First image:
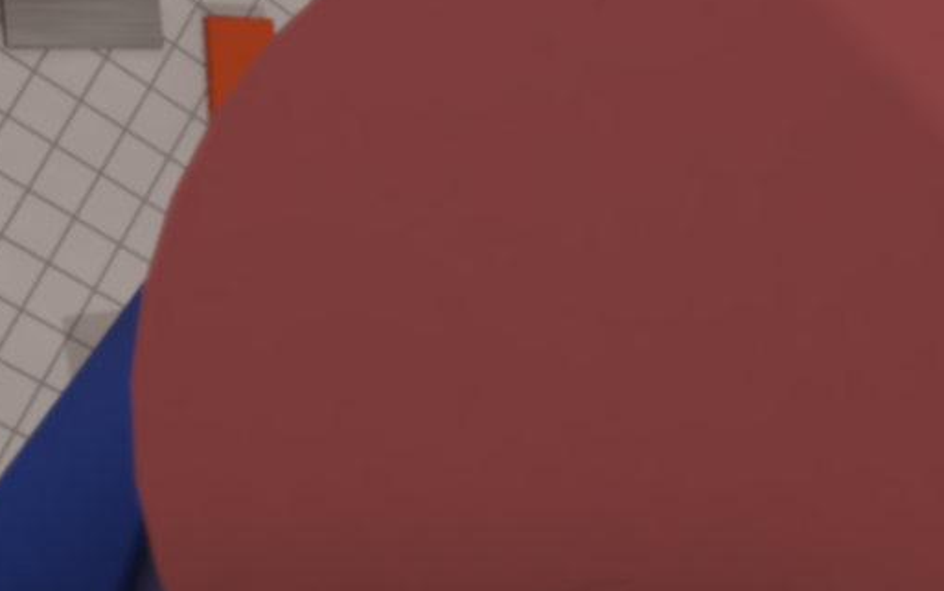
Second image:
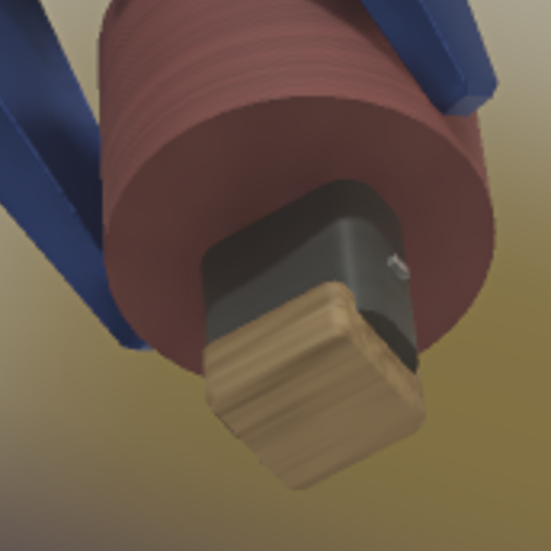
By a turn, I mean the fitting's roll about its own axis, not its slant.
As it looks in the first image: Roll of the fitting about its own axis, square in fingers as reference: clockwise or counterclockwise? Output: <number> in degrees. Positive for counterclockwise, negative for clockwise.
11

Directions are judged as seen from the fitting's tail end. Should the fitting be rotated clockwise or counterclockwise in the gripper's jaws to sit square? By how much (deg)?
Clockwise, 11°

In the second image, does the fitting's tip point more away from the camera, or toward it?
Toward
